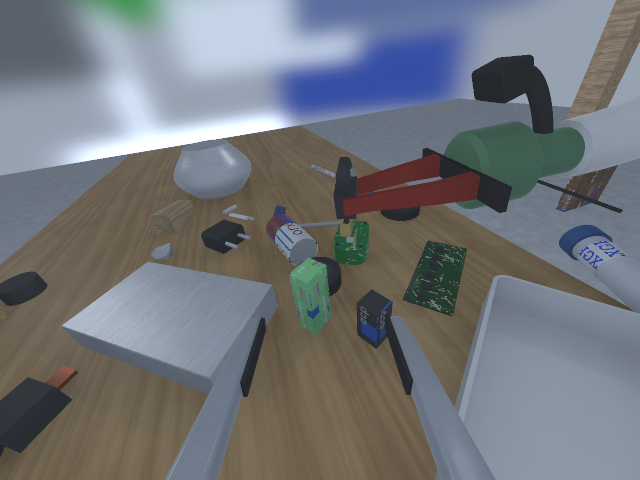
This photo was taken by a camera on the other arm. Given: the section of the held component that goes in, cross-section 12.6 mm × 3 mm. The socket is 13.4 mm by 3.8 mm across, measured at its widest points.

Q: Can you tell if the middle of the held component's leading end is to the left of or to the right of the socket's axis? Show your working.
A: Lower end at (348, 218), socket at (346, 219)
Gap along the axis ≈ 4.4 mm
Pushed straight in, it lands at (348, 222)
Its miss has a component of 2.3 px to the right
Scale that way ≈ 0.99 px/mm
Offset = 2.3 / 0.99 = 2.3 mm
Answer: right
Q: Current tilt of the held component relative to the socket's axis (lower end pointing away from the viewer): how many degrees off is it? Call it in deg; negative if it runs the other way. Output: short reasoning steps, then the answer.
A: If it were straight, the held component would be seen about 60° from end-on
It's seen about 44° from end-on
Its back end leans 60 - 44 = 16° toward the viewer, so its lower end points away from the viewer
Answer: 16
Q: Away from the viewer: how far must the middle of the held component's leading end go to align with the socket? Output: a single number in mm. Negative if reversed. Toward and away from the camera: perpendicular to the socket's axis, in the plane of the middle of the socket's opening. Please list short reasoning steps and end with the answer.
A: Lower end at (348, 218), socket at (346, 219)
Gap along the axis ≈ 4.4 mm
Pushed straight in, it lands at (348, 222)
Its miss has a component of 2.7 px toward the viewer
Scale that way ≈ 0.5 px/mm
Offset = 2.7 / 0.5 = 5.4 mm
Answer: 5.4
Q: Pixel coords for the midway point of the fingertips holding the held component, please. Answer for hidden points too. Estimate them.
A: (339, 199)
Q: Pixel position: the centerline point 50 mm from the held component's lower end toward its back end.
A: (344, 177)
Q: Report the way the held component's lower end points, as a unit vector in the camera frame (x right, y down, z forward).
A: [0.15, 0.63, 0.76]
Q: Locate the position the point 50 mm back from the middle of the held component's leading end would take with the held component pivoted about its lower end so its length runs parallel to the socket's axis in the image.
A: (346, 169)
